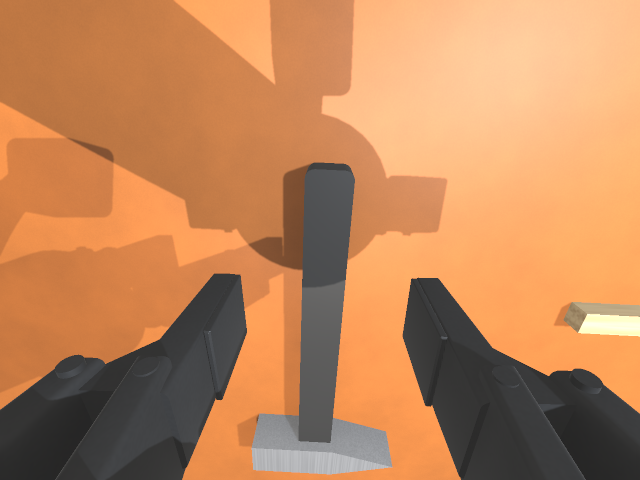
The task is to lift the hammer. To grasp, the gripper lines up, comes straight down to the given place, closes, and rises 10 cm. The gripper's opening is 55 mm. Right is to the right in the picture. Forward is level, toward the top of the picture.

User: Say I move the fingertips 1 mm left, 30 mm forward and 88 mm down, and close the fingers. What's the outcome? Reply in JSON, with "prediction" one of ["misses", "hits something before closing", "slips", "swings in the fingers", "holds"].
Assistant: {"prediction": "swings in the fingers"}

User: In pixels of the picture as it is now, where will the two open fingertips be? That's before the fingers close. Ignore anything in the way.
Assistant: (277, 168) and (373, 169)
